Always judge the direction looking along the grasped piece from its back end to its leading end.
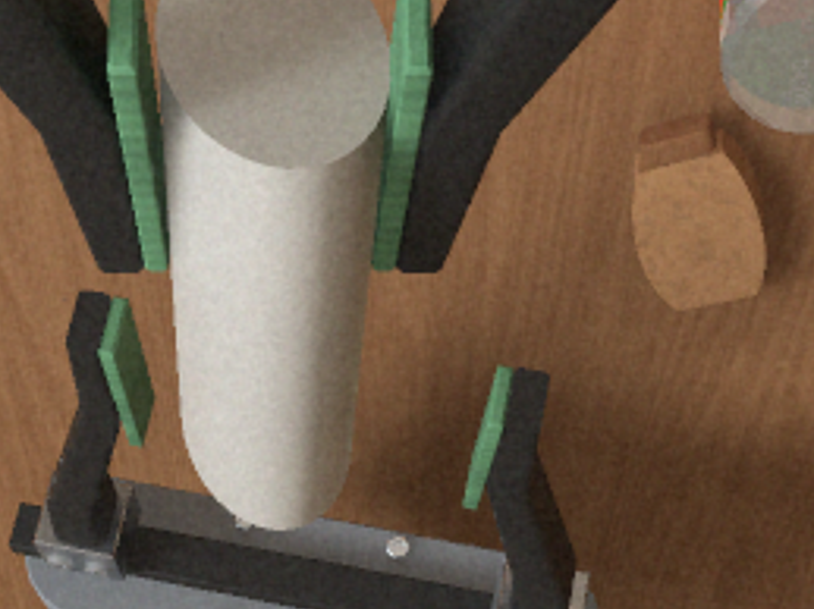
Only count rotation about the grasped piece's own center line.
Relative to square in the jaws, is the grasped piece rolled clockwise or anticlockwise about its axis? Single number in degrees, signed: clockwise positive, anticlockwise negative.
-11
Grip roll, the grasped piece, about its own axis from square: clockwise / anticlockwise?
Anticlockwise
